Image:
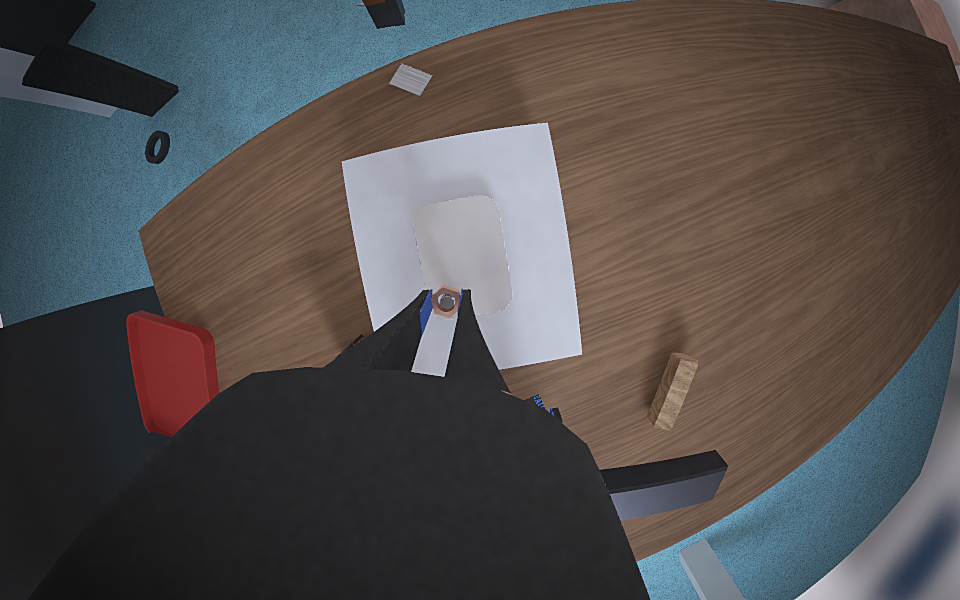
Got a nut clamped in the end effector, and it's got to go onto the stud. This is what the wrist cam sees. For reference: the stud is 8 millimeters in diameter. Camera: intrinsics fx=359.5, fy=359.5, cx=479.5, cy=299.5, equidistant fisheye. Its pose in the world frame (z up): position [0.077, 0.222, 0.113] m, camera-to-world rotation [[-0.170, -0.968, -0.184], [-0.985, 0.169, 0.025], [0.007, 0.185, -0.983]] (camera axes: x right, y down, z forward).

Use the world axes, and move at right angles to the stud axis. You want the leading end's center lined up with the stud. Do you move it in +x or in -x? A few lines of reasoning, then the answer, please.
Move right ≈ -0.3 mm, along [-0.17, -0.99, 0.00]
Move down in the image ≈ 2.7 mm, along [-0.99, 0.17, 0.00]
x: -0.3 × -0.17 + 2.7 × -0.99 = -2.6 mm
Final answer: -x

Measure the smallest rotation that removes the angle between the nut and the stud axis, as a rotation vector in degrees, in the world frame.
[0, 2, 0]

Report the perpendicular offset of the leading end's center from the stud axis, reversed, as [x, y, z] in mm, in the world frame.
[-2.6, 0.7, 0.0]

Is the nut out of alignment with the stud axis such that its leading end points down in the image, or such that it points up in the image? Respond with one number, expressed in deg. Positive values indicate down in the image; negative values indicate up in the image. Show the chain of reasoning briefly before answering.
Leading end at (447, 299)
10 mm back along its center line: (445, 304)
If it were straight, that would be at (445, 303)
The difference has a component of 0.8 px down in the image
At about 2.19 px/mm, that's 0.8 / 2.19 = 0.4 mm
Its rear end leans asin(0.4 / 10) = 2° that way, so its leading end points up in the image
Final answer: -2

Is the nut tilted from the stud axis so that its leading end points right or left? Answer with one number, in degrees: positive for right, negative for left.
0

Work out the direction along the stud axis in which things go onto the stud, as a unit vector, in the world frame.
[0.00, 0.00, -1.00]

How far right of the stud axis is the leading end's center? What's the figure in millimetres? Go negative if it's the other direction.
+0.3

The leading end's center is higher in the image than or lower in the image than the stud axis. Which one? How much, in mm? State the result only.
Higher, 2.7 mm

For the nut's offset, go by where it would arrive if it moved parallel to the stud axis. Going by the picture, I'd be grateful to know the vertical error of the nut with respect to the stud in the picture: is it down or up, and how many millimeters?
Up, 2.7 mm
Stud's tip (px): (447, 304)
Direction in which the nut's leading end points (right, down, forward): [-0.01, -0.22, 0.97]

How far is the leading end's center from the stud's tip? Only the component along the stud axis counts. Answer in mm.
Hard to tell from nearly end-on: roughly 0 to 11 mm. A look from the side would settle it.
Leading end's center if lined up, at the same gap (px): (446, 305)
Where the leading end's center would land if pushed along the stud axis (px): (447, 298)
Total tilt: 2 degrees
